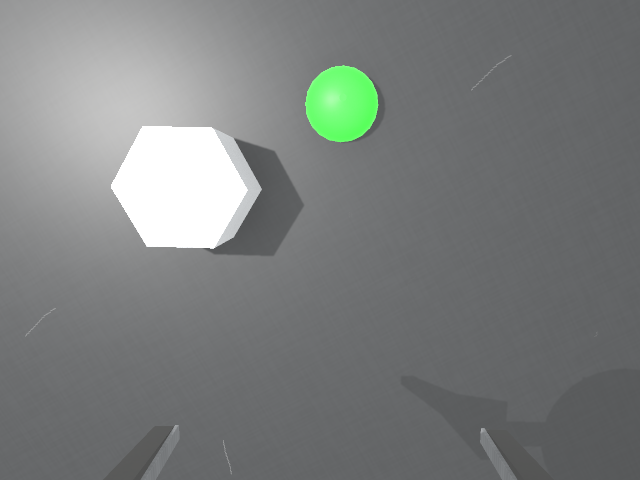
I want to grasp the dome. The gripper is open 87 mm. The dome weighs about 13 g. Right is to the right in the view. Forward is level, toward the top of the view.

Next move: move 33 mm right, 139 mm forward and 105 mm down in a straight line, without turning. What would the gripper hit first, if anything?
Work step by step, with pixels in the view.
Path of the gripper's tip: (328, 433) to (396, 48)
Height above the table: 141 mm to 36 mm
Nothing is in the way.
Answer: Nothing
